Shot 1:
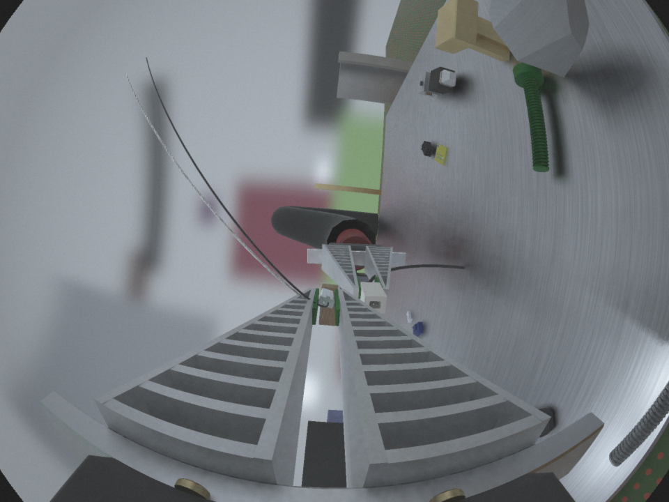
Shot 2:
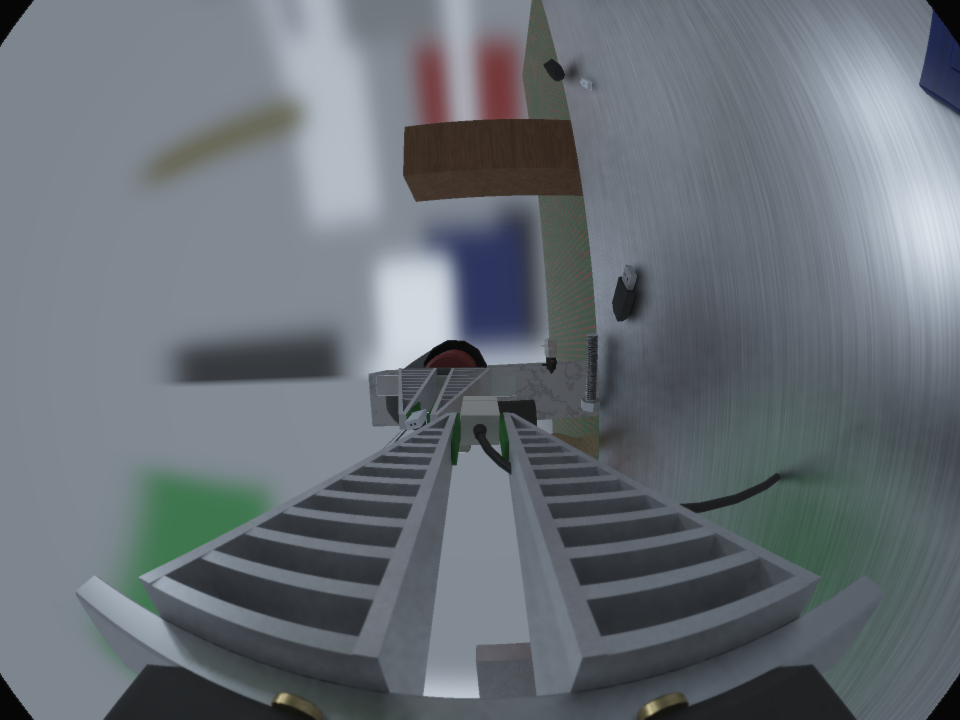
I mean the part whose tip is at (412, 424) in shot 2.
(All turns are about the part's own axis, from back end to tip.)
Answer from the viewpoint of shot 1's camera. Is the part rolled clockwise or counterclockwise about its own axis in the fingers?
clockwise
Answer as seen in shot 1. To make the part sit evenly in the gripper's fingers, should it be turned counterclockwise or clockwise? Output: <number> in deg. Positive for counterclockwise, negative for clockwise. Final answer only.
16
